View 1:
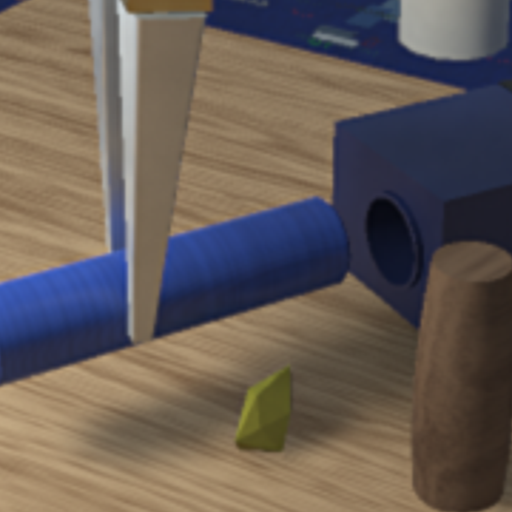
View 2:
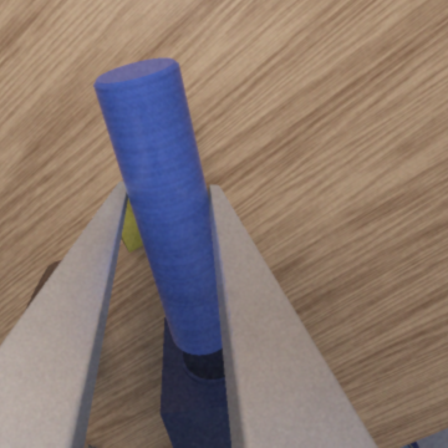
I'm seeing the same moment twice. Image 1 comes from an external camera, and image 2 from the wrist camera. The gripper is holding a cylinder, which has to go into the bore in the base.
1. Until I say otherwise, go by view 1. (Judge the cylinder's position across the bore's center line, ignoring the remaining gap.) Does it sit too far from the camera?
No.
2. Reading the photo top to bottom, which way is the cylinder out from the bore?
Toward the top
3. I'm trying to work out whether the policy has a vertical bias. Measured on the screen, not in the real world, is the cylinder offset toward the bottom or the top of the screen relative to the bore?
Top
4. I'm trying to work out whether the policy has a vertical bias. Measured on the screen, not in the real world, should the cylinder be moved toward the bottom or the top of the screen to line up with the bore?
Bottom
